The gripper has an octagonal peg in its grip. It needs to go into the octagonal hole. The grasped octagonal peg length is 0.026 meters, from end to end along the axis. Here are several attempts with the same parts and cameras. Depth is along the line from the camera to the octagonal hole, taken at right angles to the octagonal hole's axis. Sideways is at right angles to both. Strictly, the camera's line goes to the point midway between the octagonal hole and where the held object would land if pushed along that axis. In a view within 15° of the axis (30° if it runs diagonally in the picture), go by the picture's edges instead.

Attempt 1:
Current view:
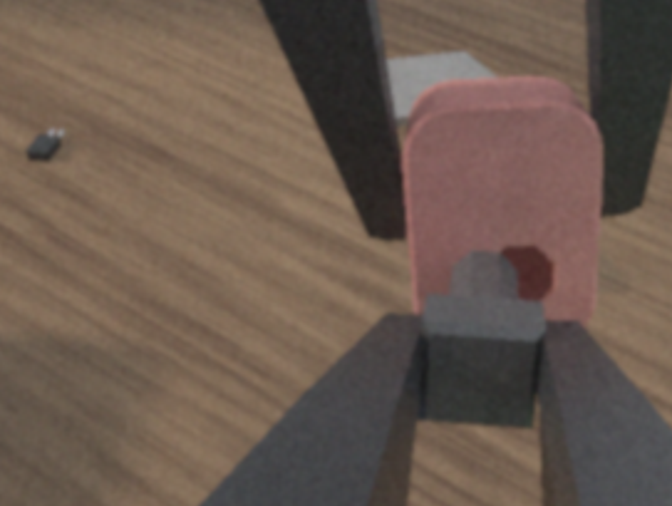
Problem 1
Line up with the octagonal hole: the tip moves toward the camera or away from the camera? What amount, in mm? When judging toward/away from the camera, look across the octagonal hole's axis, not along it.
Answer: Away, 0.9 mm
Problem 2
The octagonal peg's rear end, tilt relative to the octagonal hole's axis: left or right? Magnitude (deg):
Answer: Left, 4 degrees
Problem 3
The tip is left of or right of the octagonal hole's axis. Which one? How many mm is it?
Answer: Left, 5.2 mm
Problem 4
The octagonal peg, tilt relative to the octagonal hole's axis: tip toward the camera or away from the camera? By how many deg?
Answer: 0 degrees
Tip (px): (483, 279)
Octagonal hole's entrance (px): (520, 278)

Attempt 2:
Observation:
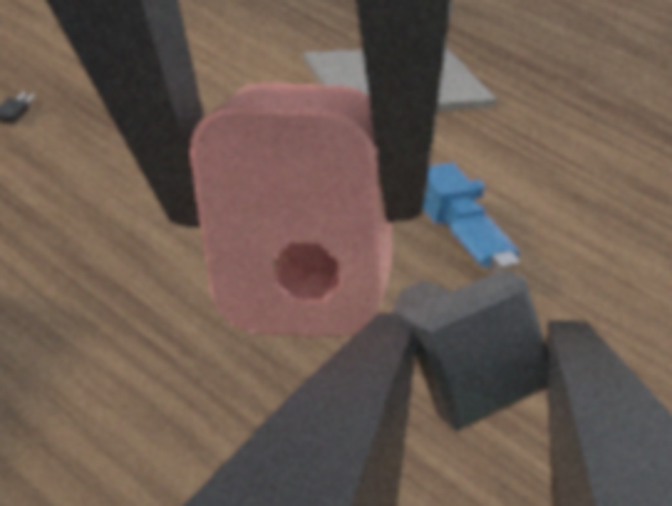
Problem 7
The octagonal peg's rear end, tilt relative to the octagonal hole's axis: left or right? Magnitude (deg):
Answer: Right, 16 degrees
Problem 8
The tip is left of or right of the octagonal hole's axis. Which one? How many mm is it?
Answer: Right, 17.9 mm
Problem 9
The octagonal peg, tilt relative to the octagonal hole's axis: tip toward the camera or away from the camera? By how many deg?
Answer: Away, 23 degrees
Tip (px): (423, 314)
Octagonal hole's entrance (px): (307, 272)

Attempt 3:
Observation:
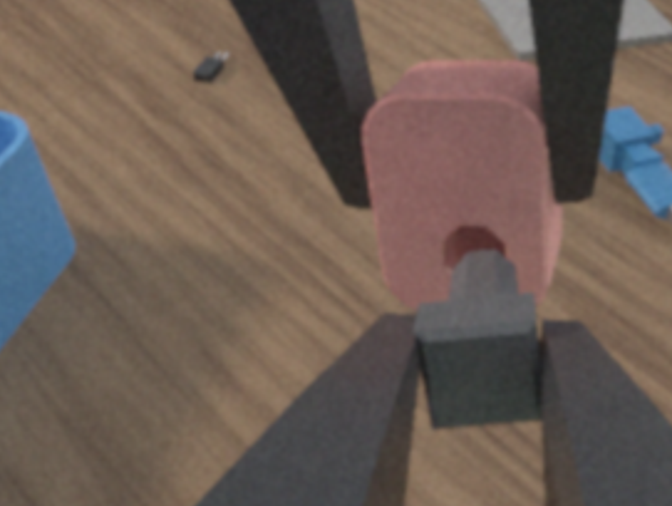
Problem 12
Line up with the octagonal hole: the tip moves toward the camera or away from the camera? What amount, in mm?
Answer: Away, 2.3 mm
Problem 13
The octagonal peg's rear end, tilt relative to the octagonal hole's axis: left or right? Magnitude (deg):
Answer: Right, 8 degrees
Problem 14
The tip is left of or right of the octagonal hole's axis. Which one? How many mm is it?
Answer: Right, 2.8 mm
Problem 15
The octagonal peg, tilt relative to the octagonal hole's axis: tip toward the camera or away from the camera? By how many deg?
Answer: Away, 9 degrees
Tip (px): (485, 280)
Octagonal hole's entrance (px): (474, 255)

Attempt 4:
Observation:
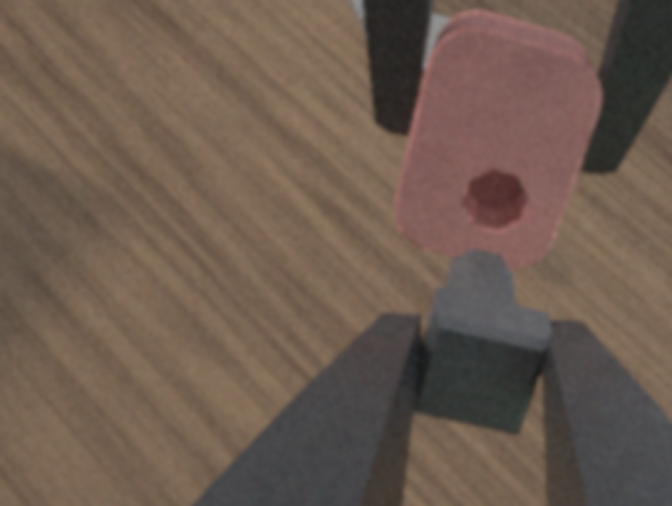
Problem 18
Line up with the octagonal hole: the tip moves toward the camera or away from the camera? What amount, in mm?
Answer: Toward, 4.9 mm
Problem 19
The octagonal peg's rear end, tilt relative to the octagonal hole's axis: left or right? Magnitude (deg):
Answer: Right, 1 degree
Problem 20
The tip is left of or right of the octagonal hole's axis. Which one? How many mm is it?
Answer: Left, 2.1 mm
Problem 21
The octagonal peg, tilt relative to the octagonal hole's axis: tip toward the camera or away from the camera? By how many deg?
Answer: 0 degrees
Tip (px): (478, 279)
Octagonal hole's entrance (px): (495, 201)

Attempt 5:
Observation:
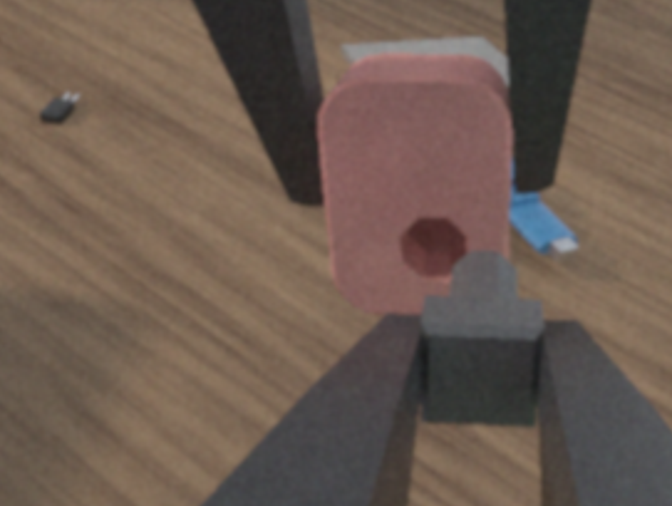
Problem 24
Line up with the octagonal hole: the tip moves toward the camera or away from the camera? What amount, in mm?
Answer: Toward, 1.1 mm
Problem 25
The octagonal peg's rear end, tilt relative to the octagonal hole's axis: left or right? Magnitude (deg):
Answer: 0 degrees
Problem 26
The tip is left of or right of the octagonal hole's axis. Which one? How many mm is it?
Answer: Right, 7.7 mm
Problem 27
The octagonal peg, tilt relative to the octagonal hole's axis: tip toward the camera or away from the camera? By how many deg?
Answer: 0 degrees
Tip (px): (484, 279)
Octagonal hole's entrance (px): (433, 249)

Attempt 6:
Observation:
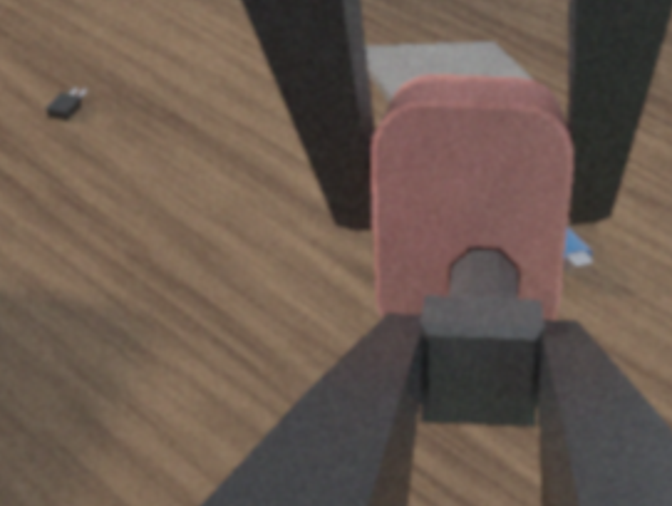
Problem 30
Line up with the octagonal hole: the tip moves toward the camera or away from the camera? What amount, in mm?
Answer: 0.0 mm
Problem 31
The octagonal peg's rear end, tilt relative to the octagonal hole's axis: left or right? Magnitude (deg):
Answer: 0 degrees
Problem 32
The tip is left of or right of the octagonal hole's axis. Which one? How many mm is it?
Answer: 0.0 mm
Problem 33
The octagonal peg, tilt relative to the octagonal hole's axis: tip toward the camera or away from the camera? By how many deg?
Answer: 0 degrees
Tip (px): (484, 279)
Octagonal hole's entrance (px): (484, 279)

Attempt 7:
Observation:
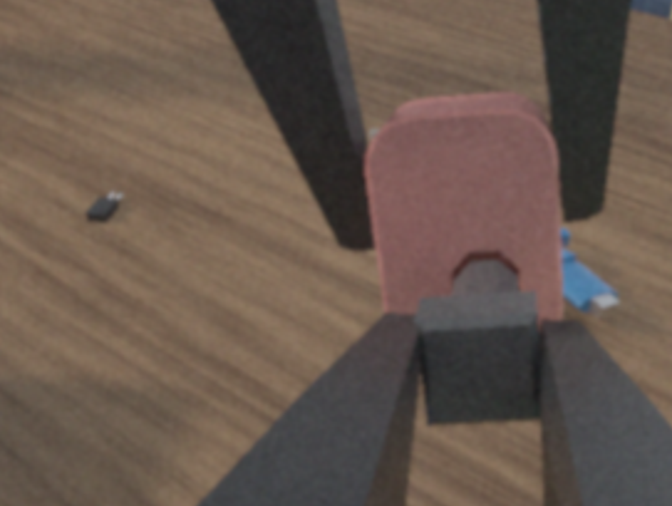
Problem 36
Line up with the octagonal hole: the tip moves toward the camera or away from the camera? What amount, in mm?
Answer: Away, 0.1 mm
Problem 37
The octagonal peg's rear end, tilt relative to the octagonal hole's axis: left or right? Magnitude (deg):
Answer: 0 degrees
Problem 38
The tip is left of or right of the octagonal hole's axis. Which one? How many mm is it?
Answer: Right, 0.1 mm
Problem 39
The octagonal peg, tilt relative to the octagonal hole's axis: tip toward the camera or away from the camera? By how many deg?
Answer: 0 degrees
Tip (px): (486, 290)
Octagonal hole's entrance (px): (486, 284)

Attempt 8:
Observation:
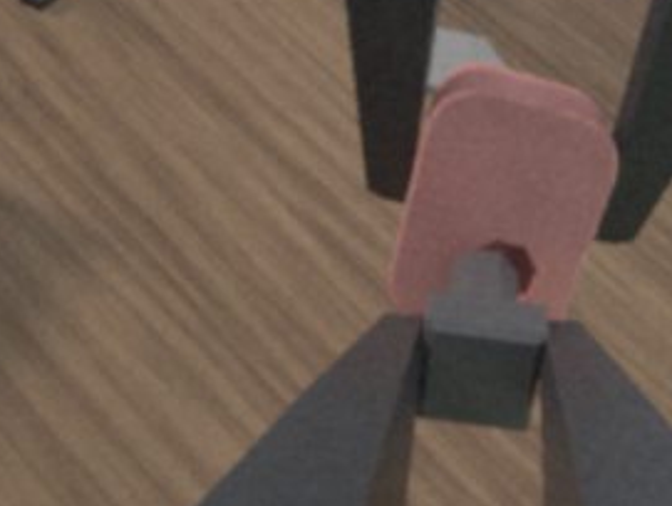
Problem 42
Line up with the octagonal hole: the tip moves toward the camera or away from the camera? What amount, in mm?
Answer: Away, 0.1 mm
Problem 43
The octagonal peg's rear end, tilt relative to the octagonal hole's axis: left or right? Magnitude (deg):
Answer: 0 degrees
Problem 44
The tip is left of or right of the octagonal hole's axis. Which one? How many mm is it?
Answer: Left, 2.4 mm
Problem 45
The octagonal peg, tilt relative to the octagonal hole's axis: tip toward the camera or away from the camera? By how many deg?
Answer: 0 degrees
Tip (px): (483, 279)
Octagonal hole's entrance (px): (500, 274)
